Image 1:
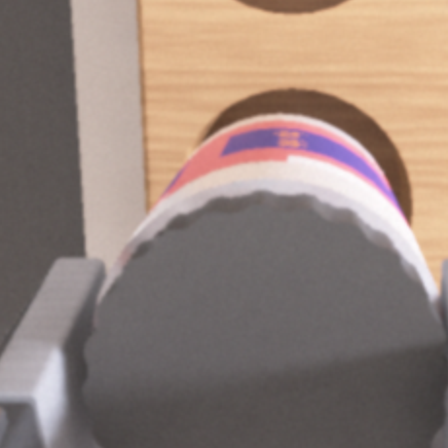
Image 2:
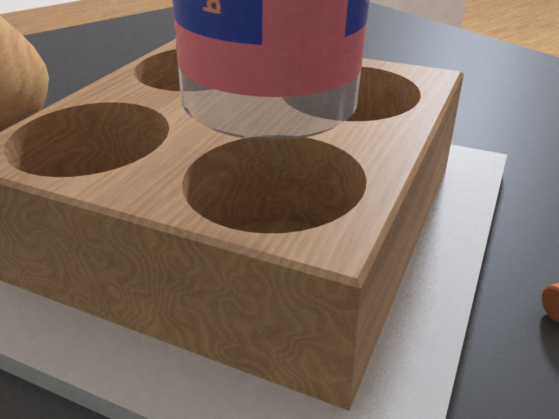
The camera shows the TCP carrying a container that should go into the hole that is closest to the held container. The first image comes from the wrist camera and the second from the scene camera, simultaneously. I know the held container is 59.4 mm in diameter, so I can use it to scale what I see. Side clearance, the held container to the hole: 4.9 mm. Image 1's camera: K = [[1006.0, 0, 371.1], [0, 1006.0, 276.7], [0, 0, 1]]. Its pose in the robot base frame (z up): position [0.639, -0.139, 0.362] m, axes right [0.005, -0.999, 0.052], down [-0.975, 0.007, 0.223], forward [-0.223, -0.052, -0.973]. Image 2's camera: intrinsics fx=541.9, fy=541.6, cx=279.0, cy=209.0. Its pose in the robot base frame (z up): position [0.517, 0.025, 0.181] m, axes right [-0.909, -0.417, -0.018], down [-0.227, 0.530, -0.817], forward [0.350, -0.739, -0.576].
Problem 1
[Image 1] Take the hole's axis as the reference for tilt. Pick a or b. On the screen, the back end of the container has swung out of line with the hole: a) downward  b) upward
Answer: a
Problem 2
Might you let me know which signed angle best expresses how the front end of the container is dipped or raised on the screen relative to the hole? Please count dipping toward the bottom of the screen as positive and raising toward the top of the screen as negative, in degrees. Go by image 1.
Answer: -2°
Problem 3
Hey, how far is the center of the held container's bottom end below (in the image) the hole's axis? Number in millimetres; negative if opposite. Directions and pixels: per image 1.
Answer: 0
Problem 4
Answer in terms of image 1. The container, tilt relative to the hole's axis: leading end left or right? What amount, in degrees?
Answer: 1° left
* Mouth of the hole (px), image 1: (294, 209)
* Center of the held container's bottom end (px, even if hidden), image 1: (282, 228)
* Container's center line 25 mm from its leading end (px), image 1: (280, 251)
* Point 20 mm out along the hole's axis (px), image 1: (292, 220)
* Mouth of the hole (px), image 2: (274, 177)
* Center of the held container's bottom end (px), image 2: (269, 101)
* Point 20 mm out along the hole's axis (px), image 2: (272, 129)
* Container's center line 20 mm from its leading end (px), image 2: (270, 43)
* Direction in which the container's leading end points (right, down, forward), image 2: [-0.03, 0.81, 0.58]
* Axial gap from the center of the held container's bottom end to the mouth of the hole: 32 mm
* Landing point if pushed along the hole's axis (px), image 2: (271, 180)
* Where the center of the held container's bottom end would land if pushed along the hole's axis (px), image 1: (285, 209)
